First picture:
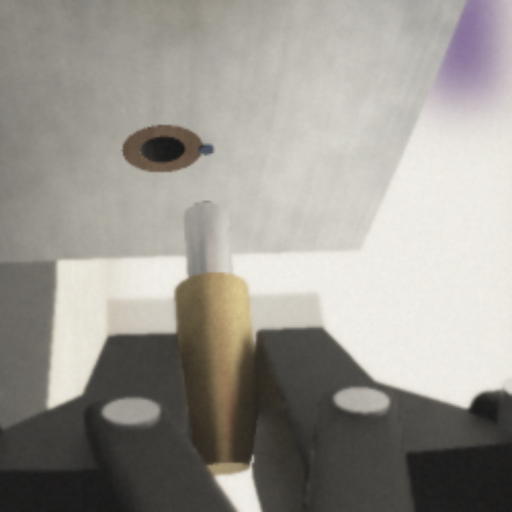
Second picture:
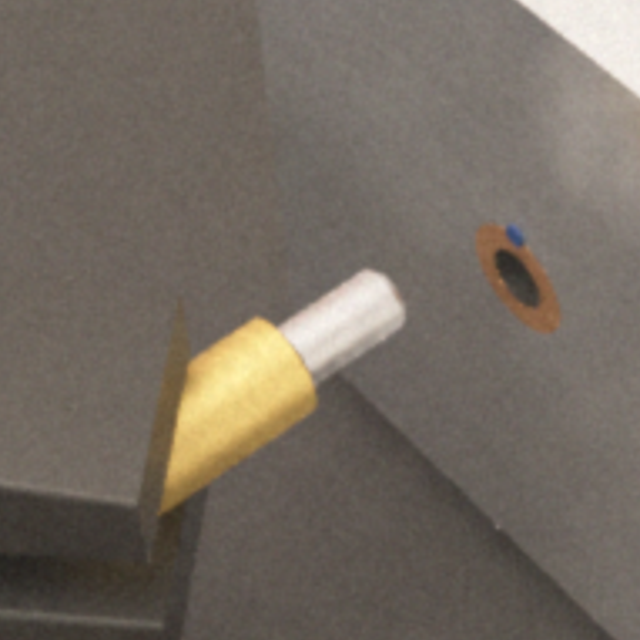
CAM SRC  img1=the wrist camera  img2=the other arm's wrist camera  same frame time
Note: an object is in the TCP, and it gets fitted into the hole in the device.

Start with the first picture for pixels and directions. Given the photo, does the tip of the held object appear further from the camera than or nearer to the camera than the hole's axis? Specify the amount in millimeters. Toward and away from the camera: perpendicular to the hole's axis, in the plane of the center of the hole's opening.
nearer, 2.6 mm

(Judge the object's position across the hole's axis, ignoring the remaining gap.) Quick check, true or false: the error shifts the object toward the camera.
True

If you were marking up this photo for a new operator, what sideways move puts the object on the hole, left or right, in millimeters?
Left, 4.9 mm

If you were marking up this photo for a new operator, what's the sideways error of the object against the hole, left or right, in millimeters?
Right, 4.9 mm
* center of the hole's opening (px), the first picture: x=162, y=149
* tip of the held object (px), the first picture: x=205, y=209
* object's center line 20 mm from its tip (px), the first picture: x=216, y=361
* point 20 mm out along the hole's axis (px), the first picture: x=169, y=284
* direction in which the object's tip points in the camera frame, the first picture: [-0.03, -0.88, 0.47]
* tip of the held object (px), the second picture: x=389, y=293
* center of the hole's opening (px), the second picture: x=517, y=278
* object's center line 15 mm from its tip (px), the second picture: x=243, y=392
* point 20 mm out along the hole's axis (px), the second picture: x=332, y=407
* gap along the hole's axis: 11.3 mm
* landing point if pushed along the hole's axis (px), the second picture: x=493, y=222
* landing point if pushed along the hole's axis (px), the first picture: x=198, y=135

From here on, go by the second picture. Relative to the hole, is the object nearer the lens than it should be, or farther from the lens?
Nearer
